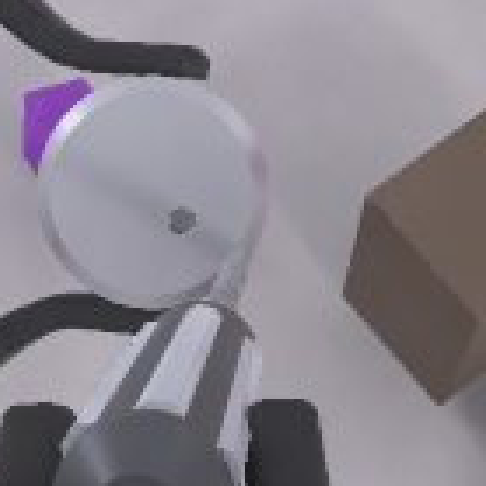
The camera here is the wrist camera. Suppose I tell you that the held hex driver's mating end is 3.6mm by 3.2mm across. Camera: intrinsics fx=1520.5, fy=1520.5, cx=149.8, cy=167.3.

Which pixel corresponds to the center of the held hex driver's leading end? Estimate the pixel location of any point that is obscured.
[239, 260]

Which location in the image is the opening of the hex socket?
[181, 221]

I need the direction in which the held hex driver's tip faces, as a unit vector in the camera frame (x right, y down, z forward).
[0.10, -0.05, 0.99]

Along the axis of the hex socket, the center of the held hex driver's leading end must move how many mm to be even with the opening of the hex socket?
Can't tell exactly when looking along the axis: about 0 to 8 mm. A side view would help.

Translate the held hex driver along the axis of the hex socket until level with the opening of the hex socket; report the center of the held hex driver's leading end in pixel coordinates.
[239, 258]

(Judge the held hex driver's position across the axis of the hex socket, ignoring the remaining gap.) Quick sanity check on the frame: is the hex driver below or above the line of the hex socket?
Below

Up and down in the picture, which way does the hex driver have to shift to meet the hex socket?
Up

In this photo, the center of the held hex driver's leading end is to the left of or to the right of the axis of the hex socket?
right

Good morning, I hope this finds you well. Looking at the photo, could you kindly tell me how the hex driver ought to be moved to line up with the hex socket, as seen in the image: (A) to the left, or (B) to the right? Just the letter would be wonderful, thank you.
A

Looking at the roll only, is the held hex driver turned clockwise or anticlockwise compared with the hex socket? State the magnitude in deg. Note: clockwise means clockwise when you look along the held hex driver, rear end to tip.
Can't tell exactly from this view: probably between 22 degrees clockwise and 12 degrees anticlockwise. I'd look again from closer, or from another side.

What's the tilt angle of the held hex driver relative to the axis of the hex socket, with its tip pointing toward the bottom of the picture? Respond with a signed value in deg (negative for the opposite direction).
0

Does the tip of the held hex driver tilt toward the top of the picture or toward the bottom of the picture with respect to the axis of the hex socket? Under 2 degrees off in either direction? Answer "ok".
ok

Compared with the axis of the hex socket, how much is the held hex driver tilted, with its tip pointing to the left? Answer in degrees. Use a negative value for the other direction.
-2

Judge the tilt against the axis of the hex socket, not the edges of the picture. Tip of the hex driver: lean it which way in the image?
Left

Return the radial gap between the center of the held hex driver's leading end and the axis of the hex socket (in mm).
10
